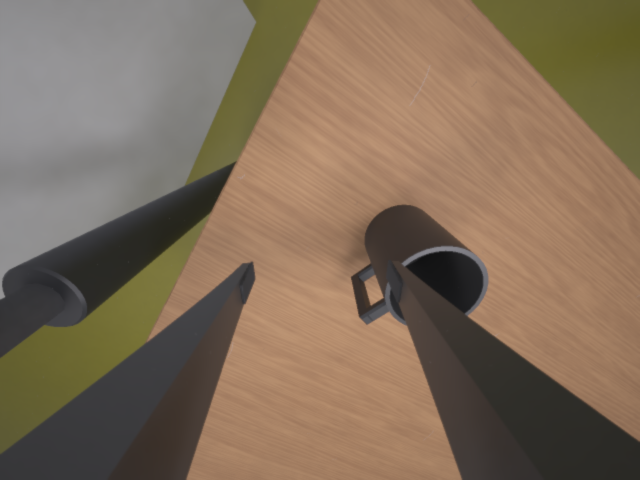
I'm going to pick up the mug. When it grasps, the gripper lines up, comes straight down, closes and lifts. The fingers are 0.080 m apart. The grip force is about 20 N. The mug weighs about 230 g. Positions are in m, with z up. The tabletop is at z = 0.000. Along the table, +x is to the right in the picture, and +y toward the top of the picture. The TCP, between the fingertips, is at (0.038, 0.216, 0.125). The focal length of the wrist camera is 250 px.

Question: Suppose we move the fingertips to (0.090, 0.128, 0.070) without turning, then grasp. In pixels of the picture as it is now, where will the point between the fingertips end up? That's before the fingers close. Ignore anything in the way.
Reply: (374, 317)

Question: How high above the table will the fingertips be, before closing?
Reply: 0.070 m

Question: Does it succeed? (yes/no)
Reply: no
